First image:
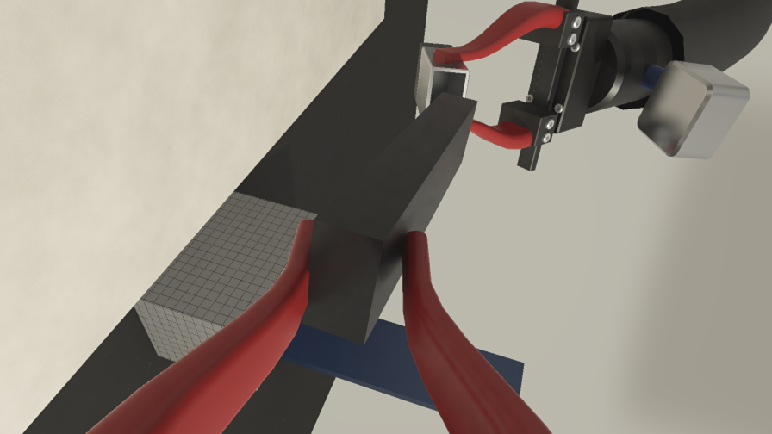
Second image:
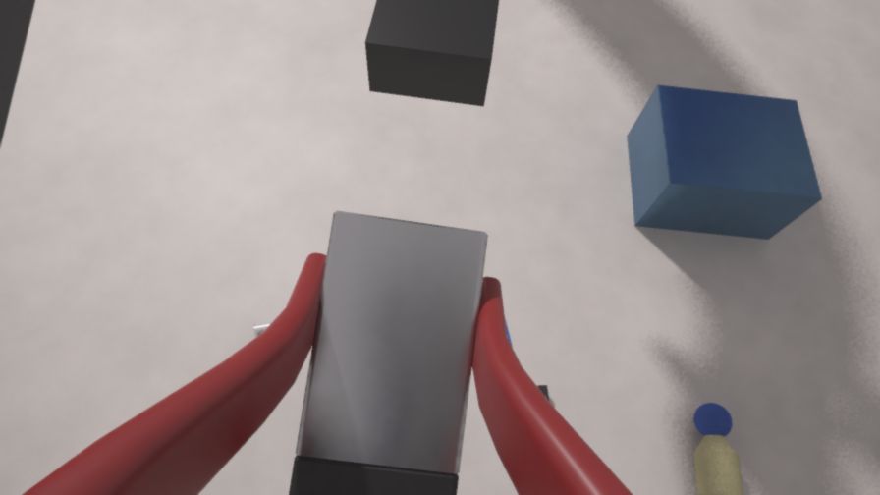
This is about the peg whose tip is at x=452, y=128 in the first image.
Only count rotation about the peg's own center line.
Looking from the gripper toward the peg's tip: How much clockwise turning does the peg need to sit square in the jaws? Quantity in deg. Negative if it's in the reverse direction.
-3
